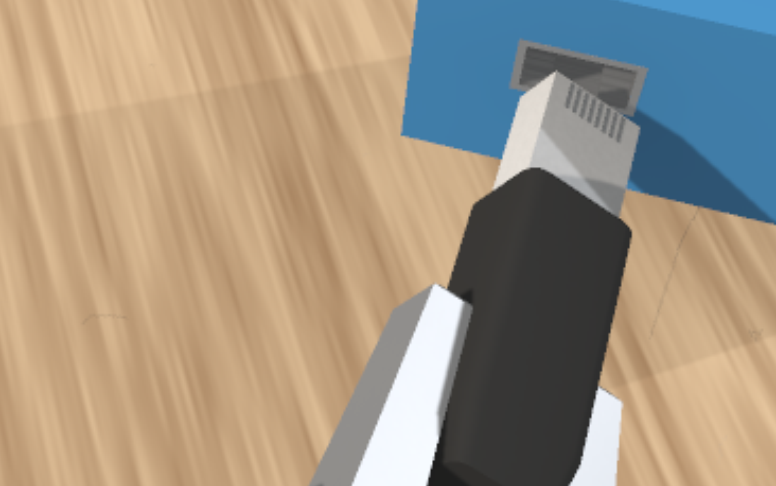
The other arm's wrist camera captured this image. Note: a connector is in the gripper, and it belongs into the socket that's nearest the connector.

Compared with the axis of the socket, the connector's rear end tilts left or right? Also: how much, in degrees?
Left, 2°

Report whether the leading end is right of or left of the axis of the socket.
Right

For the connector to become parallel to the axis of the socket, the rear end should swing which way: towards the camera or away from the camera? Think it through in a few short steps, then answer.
Leading end at [580, 110]
30 mm back along its center line: [520, 336]
If it were straight, that would be at [530, 350]
The difference has a component of 10.5 px towards the camera
At about 4.85 px/mm, that's 10.5 / 4.85 = 2.2 mm
Its rear end leans asin(2.2 / 30) = 4° that way, so its leading end points away from the camera
Answer: Away

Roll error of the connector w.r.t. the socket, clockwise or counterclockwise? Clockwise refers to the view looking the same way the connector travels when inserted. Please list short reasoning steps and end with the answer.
Across its leading end, its midline runs from [538, 82] to [621, 138]
Matched to the socket, that would run from [528, 96] to [632, 124]
So it's rolled about 28° clockwise
Answer: Clockwise

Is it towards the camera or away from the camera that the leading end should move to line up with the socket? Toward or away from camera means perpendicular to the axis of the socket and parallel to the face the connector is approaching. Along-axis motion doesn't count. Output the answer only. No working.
Towards

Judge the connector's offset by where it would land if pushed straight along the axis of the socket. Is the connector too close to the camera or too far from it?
Too far

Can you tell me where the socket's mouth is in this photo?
[577, 78]

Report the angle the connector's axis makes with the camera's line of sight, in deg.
50°

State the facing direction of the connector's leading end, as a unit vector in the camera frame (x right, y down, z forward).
[0.31, -0.70, 0.64]

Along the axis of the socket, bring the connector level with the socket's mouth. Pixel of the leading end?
[584, 89]

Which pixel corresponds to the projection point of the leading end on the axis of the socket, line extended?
[572, 99]
